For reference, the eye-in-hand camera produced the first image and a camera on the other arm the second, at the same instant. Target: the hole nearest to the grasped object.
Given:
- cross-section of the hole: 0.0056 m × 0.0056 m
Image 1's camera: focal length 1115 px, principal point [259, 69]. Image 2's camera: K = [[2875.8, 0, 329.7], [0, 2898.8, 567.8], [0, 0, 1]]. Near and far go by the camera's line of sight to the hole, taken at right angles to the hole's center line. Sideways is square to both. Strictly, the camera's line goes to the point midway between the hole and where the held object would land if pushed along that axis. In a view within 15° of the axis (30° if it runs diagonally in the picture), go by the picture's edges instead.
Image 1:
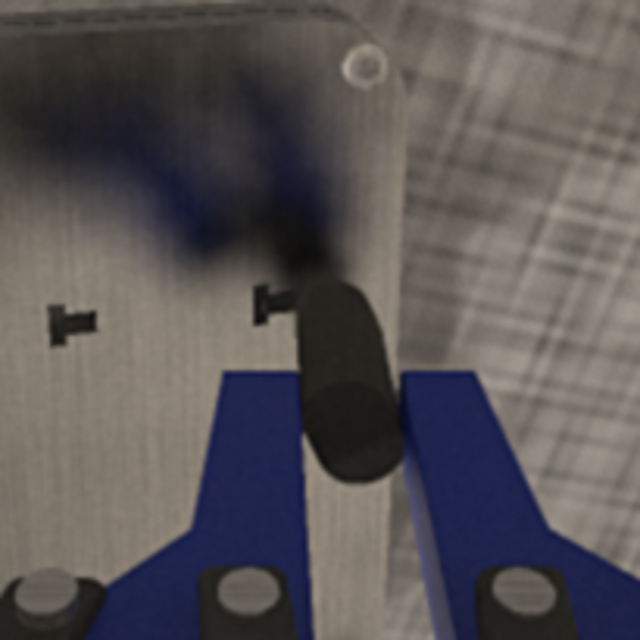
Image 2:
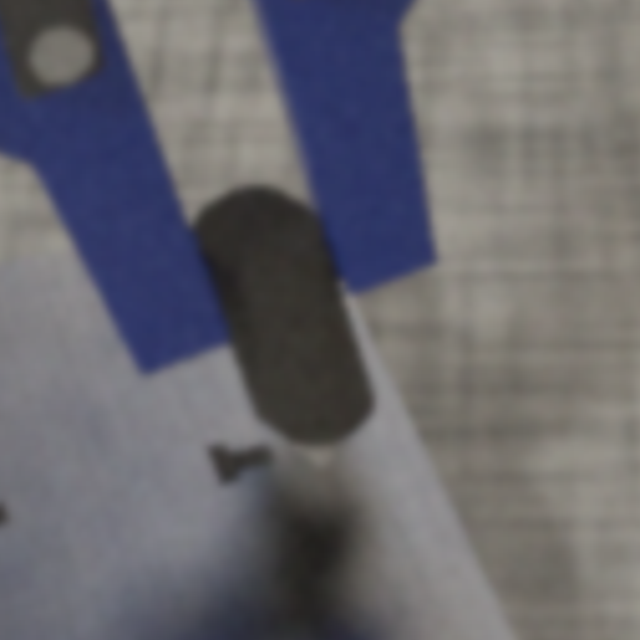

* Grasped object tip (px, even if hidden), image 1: [336, 307]
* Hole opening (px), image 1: [275, 303]
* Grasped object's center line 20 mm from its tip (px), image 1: [349, 404]
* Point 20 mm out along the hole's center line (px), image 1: [315, 401]
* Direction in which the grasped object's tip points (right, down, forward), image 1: [0.00, -0.31, 0.95]
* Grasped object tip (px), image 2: [325, 440]
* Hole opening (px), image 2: [243, 459]
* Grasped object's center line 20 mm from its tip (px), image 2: [270, 272]
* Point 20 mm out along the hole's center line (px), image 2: [227, 280]
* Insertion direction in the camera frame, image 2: [0.04, 0.72, 0.69]
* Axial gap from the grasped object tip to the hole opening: 0.8 mm
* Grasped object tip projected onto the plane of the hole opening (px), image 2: [326, 446]
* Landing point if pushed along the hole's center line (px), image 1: [335, 303]
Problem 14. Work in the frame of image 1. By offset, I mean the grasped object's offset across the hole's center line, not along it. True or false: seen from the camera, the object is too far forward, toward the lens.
False
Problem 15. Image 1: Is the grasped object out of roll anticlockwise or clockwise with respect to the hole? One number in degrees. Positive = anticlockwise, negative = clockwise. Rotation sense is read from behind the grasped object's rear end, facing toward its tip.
24
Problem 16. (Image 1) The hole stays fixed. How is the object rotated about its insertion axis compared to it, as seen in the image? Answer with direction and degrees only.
counterclockwise 24 degrees
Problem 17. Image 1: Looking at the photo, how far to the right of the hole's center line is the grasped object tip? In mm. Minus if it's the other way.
6.6
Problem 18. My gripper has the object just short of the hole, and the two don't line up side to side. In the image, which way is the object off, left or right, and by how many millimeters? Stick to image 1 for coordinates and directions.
Right, 6.6 mm
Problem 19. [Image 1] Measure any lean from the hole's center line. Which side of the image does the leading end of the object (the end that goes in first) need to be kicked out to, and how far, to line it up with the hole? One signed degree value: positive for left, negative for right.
10°
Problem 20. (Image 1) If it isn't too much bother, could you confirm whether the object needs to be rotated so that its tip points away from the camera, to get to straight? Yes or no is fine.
No
